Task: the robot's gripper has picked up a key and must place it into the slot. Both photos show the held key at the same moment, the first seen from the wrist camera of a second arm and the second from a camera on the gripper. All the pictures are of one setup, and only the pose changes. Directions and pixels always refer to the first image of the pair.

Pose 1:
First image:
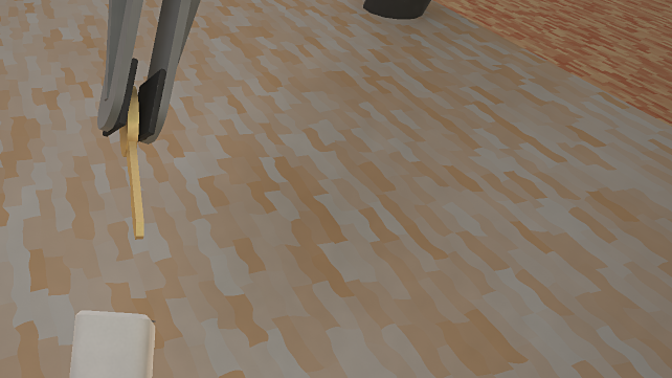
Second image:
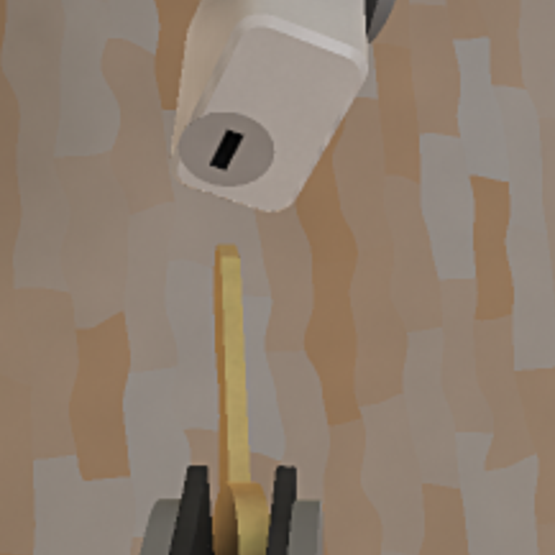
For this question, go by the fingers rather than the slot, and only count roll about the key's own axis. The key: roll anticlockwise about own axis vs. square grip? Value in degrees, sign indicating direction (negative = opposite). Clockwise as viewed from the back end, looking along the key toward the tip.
-15
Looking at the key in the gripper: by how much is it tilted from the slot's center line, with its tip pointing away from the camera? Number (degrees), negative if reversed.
-14
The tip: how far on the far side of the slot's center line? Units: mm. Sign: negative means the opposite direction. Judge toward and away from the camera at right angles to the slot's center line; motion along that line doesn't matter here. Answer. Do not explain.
-3.2
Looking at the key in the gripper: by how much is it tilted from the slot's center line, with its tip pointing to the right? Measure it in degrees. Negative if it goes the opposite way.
9
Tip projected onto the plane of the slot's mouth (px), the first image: (132,319)

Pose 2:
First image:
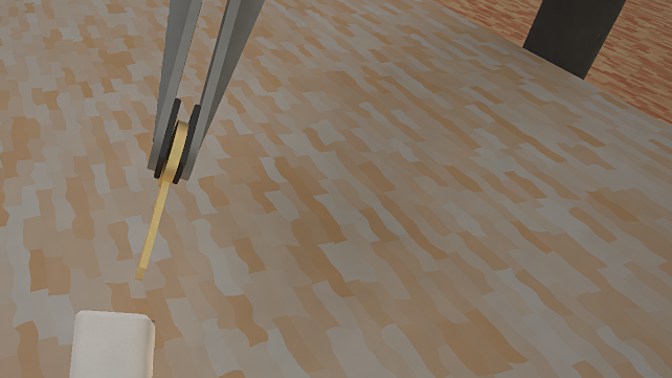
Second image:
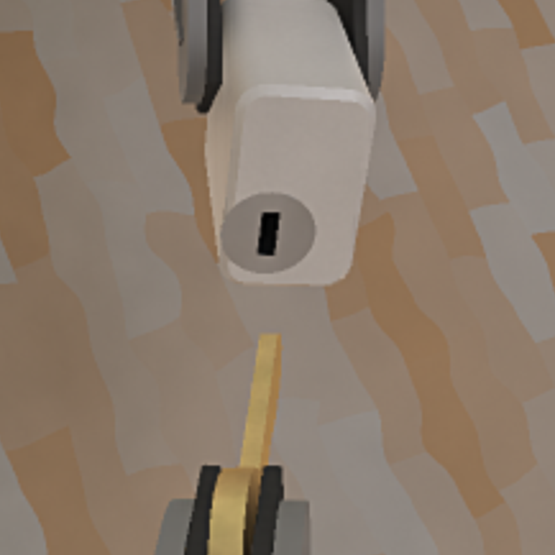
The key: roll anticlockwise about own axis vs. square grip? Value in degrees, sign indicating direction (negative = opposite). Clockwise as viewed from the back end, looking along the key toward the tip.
3
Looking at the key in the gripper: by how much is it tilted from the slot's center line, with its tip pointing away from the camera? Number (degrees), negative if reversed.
1
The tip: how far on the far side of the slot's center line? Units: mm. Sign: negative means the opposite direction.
7.9
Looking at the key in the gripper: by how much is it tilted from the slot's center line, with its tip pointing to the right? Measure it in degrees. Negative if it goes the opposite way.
-11
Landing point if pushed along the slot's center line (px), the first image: (135,322)

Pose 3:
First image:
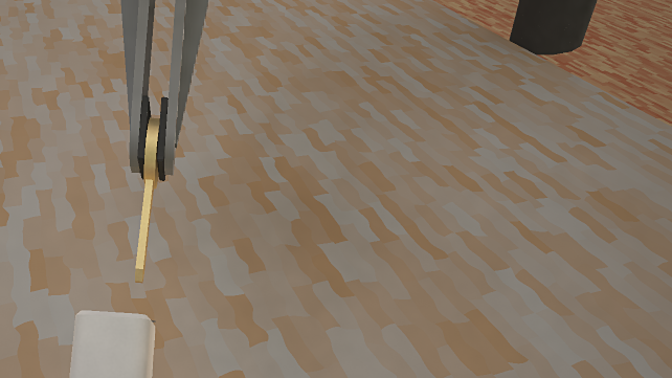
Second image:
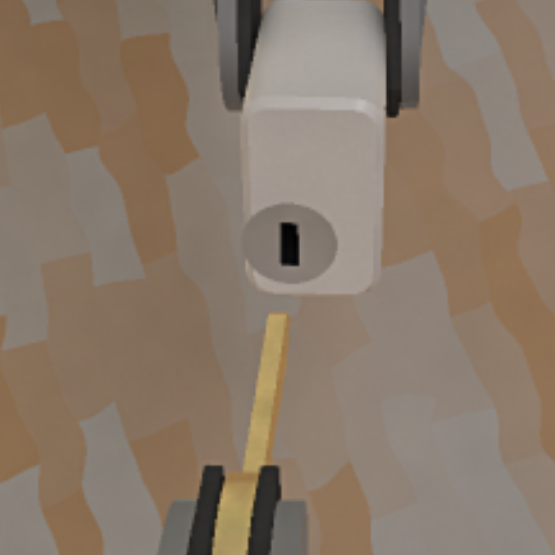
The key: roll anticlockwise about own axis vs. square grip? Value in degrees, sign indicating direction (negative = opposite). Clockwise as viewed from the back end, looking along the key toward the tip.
0
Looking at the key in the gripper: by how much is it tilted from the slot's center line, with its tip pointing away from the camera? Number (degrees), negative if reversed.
-3
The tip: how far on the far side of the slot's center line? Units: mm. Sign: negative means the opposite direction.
3.5
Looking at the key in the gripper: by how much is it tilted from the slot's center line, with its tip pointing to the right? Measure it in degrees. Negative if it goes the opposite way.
-2
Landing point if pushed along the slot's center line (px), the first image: (135,321)

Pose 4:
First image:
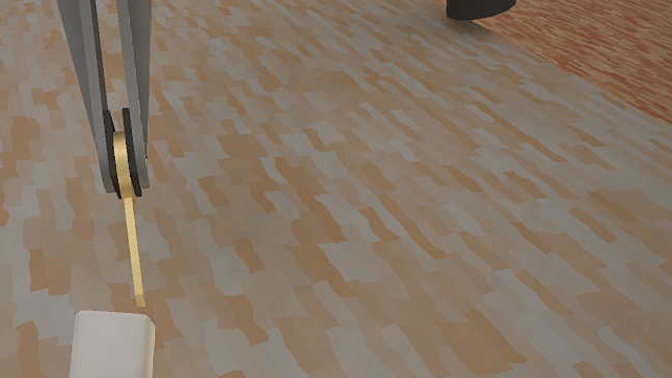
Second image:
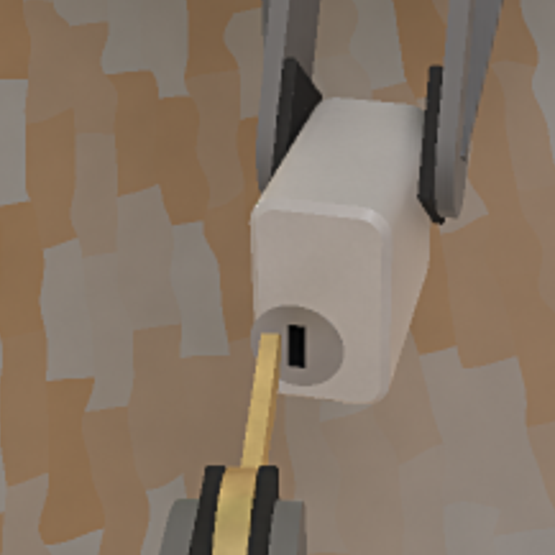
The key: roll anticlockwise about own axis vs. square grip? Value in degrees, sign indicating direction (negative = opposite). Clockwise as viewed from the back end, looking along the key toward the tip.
0
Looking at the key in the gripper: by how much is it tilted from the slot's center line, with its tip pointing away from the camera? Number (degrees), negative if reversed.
-2
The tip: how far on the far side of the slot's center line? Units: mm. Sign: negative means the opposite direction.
-2.9
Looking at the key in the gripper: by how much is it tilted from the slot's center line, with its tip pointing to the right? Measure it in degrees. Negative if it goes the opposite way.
11
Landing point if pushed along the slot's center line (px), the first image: (140,319)
